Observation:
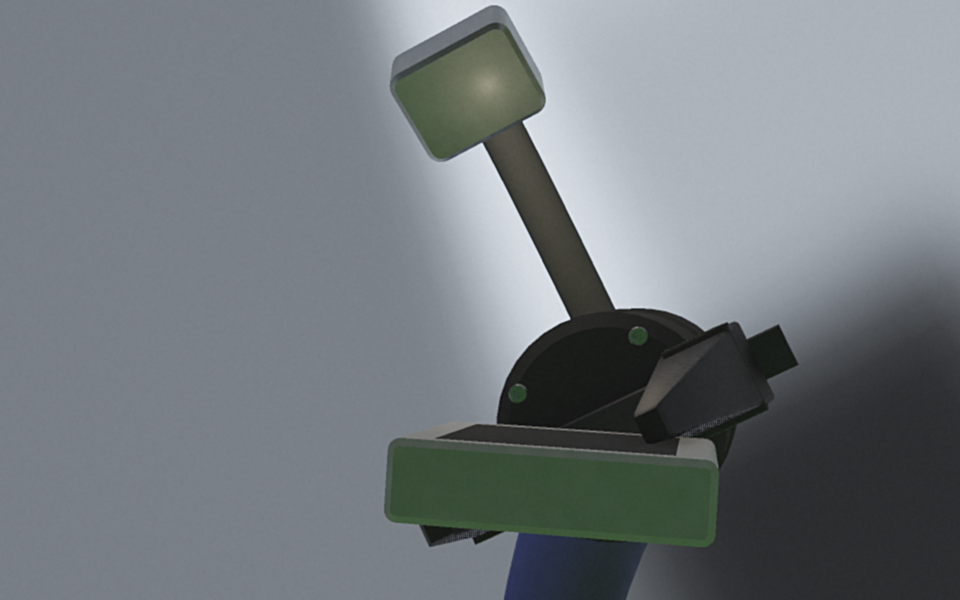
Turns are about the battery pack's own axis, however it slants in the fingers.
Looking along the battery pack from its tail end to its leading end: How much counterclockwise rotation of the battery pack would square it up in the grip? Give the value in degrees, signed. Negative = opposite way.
-29

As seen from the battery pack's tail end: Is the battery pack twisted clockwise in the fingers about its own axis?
no

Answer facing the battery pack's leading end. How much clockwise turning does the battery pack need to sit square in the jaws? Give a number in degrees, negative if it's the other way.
-29

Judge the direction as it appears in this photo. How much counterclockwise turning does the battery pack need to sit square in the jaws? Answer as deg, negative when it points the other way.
29
